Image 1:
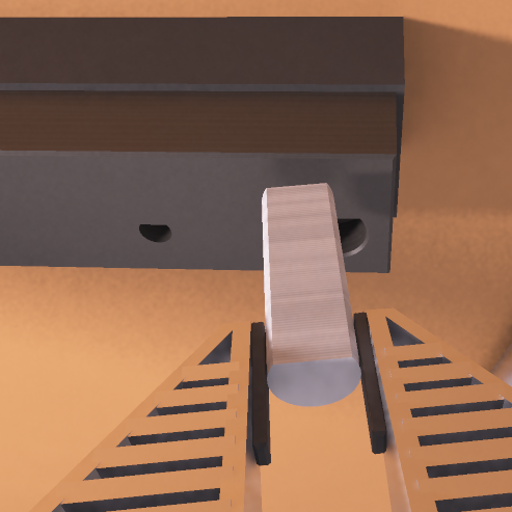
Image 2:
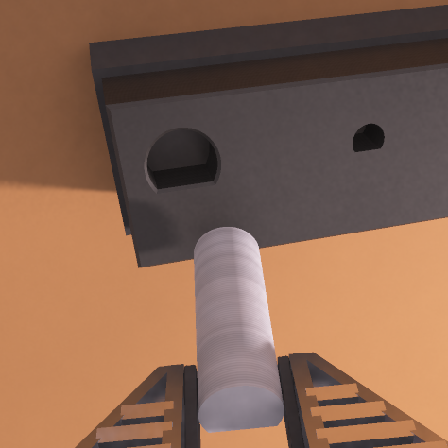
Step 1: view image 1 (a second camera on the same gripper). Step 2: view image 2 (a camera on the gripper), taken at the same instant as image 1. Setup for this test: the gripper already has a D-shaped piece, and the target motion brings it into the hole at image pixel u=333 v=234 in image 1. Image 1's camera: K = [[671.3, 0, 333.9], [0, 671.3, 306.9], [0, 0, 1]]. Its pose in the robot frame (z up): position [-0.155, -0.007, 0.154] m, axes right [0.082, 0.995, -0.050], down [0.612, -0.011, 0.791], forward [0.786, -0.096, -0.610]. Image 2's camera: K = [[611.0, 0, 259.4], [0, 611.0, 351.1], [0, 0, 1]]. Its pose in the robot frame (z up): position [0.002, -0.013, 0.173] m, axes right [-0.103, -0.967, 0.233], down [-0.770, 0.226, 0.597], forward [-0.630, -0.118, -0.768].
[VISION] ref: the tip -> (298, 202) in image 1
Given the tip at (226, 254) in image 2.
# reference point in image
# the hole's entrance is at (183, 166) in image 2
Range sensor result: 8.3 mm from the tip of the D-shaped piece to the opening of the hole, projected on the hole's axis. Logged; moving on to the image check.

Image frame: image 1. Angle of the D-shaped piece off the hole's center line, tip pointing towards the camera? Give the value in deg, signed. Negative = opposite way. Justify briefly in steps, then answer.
Tip at (298, 202)
30 mm back along its center line: (308, 310)
If it were straight, that would be at (283, 325)
The difference has a component of 14.4 px nearer to the camera
At about 3.55 px/mm, that's 14.4 / 3.55 = 4.1 mm
Its tail end leans asin(4.1 / 30) = 8° that way, so its tip points further from the camera
=> -8
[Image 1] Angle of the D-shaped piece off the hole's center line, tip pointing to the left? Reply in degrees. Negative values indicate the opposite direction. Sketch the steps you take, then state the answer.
Tip at (298, 202)
30 mm back along its center line: (308, 310)
If it were straight, that would be at (283, 325)
The difference has a component of 23.5 px to the right
At about 5.98 px/mm, that's 23.5 / 5.98 = 3.9 mm
Its tail end leans asin(3.9 / 30) = 7° that way, so its tip points to the left
=> 7
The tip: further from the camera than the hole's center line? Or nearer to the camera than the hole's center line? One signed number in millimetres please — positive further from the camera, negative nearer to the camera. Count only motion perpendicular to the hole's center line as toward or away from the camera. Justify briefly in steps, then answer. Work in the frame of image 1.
Image 1: tip at (298, 202), hole at (333, 234)
Image 2: tip at (226, 254), hole at (183, 166)
Let g be the gap along the axis, d the offset away from image 1's camera, and s the offset to the right in image 1
s ≈ -8.0 mm
In image 1 it looks -5.7 mm out along the axis: 0.72 g + 0.69 d + 0.03 s = -5.7
In image 2 it looks 20.0 mm out along the axis: 0.37 g - 0.88 d - 0.31 s = 20.0
Solving: g = 8.2 mm, d = -16.5 mm
=> -16.5
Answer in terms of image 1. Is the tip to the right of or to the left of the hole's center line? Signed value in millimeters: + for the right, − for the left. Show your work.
Tip at (298, 202), hole at (333, 234)
Gap along the axis ≈ 8.3 mm
Pushed straight in, it lands at (301, 174)
Its miss has a component of 37.4 px to the left
Scale that way ≈ 4.67 px/mm
Offset = 37.4 / 4.67 = 8.0 mm
=> -8.0
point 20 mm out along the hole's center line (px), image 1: (328, 304)
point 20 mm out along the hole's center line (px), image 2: (198, 206)
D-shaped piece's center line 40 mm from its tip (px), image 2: (239, 394)
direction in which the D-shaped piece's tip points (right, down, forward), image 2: [-0.09, -0.71, 0.70]
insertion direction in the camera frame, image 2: [-0.23, -0.60, 0.77]
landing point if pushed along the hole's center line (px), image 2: (219, 237)
